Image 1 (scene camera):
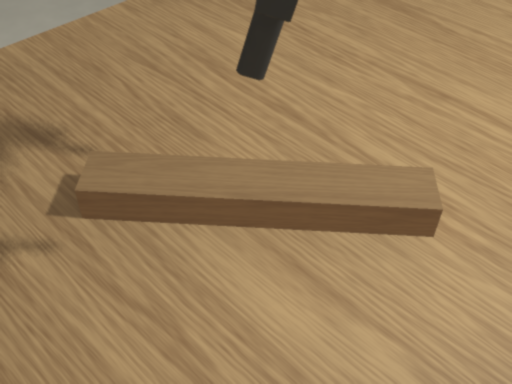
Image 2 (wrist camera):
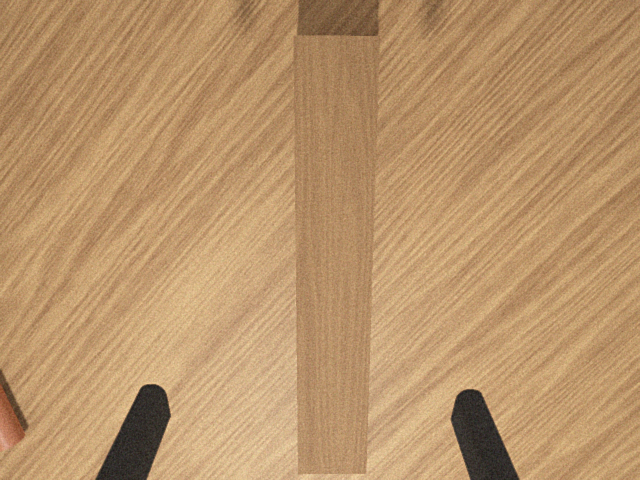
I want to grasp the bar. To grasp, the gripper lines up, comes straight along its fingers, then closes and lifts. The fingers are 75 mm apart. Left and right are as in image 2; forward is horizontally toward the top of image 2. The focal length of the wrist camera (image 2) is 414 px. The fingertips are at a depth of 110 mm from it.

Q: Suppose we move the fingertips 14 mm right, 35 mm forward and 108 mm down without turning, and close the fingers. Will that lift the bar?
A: No

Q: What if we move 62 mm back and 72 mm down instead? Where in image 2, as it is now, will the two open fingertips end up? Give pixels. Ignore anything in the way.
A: (233, 429) and (393, 431)

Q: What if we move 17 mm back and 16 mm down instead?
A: (192, 420) and (431, 423)

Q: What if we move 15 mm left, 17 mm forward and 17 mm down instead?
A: (132, 315) and (386, 320)

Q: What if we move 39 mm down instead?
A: (207, 336) and (417, 340)

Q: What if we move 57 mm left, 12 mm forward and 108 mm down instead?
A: (130, 256) and (276, 258)

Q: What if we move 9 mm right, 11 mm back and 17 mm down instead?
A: (221, 402) and (462, 405)

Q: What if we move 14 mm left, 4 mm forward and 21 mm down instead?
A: (148, 349) and (388, 353)
